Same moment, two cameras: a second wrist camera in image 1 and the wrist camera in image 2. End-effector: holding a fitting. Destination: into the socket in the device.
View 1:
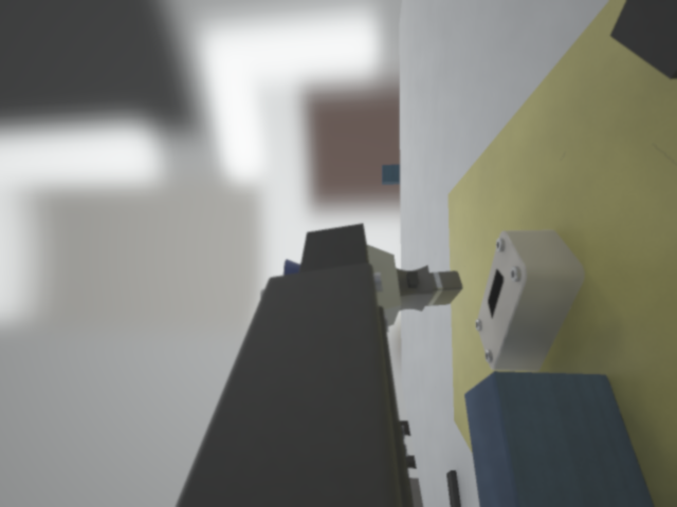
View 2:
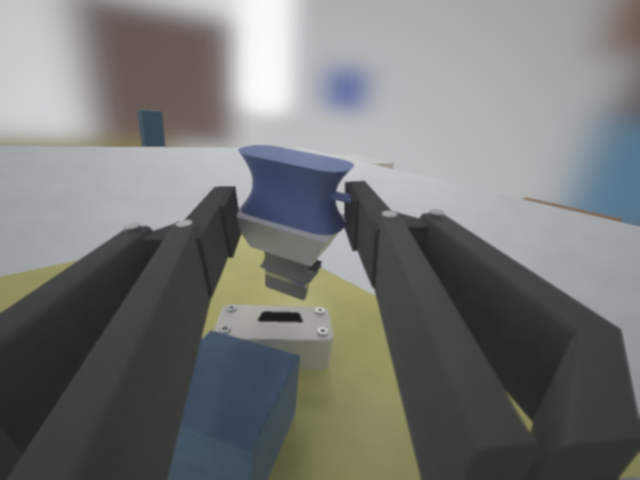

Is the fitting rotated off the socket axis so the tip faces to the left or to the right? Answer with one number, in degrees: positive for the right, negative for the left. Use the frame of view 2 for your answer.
0
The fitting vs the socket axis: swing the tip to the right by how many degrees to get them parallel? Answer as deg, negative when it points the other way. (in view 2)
0
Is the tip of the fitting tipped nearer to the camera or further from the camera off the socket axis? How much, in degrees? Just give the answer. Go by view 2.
6° further
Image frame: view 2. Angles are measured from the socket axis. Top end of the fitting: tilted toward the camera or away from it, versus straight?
Toward
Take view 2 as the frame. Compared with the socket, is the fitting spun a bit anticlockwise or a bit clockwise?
clockwise
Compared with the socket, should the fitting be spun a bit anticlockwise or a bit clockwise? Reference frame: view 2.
anticlockwise
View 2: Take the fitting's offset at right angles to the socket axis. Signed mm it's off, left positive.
-3.1 mm
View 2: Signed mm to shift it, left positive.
3.1 mm
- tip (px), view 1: [454, 287]
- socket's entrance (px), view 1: [494, 292]
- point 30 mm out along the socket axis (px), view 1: [423, 292]
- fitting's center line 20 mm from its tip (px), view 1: [407, 290]
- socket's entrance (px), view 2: [280, 316]
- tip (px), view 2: [288, 289]
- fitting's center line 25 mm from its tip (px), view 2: [290, 247]
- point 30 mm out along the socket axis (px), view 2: [283, 267]
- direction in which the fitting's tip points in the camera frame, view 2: [-0.09, 0.88, 0.47]
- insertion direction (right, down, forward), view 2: [-0.09, 0.92, 0.37]
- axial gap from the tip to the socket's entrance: 17.4 mm
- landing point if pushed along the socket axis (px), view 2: [286, 317]
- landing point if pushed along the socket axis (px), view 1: [496, 287]
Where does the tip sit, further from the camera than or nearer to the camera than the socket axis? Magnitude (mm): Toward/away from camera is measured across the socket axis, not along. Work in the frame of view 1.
2.2 mm nearer
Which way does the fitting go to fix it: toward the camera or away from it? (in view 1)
Away from the camera, 2.2 mm.
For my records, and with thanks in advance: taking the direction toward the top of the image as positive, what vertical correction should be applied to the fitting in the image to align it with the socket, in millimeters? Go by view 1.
-2.1 mm
